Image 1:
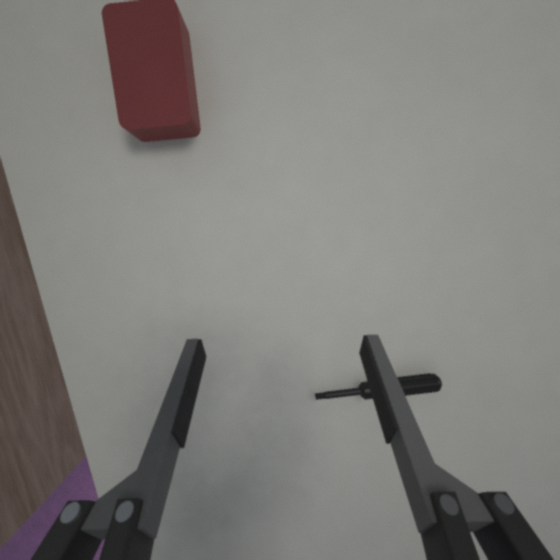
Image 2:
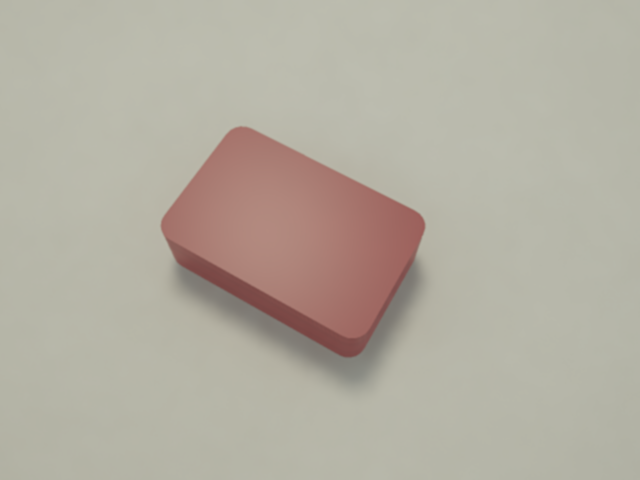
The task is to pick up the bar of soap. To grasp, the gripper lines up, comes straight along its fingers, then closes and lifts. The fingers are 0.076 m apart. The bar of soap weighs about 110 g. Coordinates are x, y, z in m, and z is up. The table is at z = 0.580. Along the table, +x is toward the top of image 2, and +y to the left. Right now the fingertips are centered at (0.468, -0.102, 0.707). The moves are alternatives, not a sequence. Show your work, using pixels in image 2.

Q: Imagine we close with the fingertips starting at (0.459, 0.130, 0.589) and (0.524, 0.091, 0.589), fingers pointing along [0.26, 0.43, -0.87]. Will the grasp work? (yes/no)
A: Open fingertips: (237, 316) and (338, 171)
Their height above the table: 0.009 m
Way in: clear.
The fingers overlap it by 0.023 m from their tips.
Width at the pads: 0.057 m
Once gripped, the pads press on it head-on.
Weight: about 110 g
Center of mass: (294, 239)
The pads can hold that.
Answer: yes

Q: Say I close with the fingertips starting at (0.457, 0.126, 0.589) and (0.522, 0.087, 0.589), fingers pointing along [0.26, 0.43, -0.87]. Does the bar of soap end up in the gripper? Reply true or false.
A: Open fingertips: (248, 322) and (348, 175)
Their height above the table: 0.009 m
Way in: clear.
The fingers overlap it by 0.024 m from their tips.
Width at the pads: 0.057 m
Once gripped, the pads press on it head-on.
Weight: about 110 g
Center of mass: (294, 239)
The pads can hold that.
Answer: true

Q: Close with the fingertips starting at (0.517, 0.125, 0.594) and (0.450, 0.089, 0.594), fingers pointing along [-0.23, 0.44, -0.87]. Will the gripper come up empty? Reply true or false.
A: Open fingertips: (257, 179) and (345, 337)
Their height above the table: 0.014 m
Way in: a finger hits the bar of soap at (286, 145).
Answer: true
